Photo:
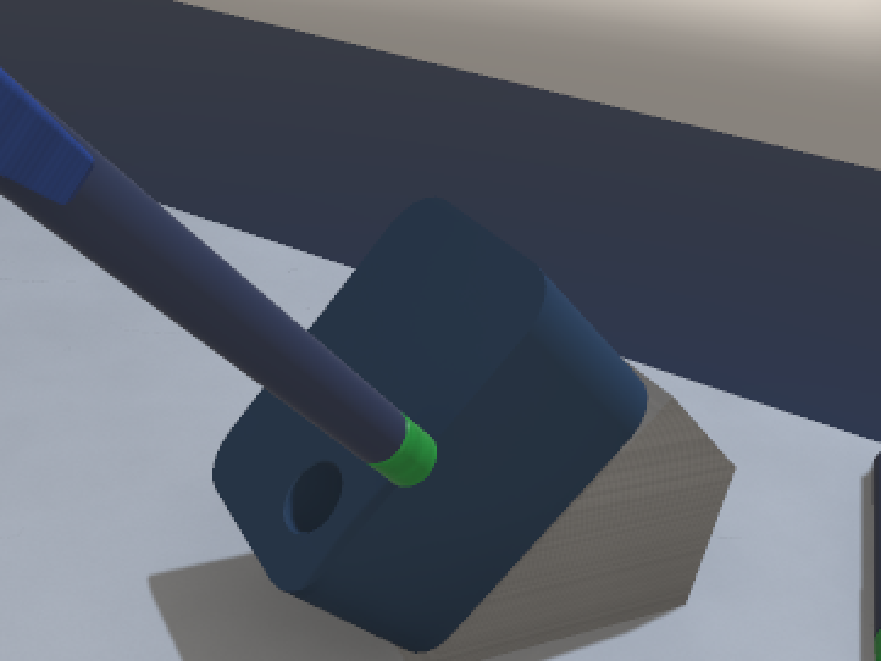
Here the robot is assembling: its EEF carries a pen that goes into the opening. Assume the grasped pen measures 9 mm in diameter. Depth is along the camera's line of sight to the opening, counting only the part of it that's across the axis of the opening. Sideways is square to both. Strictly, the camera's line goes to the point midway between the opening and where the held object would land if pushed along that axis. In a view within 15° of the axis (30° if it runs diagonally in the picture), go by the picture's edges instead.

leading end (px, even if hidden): (414, 462)
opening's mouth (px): (312, 496)
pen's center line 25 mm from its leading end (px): (320, 387)
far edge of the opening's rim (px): (293, 483)
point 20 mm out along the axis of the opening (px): (223, 443)
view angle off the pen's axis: 39.7°
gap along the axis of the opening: 0.7 mm
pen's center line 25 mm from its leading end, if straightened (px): (301, 382)
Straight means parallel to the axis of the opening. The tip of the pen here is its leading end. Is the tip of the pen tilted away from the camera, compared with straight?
Yes
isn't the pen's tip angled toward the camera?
no
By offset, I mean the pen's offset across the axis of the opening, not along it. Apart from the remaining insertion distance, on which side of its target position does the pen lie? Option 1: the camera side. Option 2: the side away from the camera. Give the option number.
1
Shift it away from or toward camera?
Away
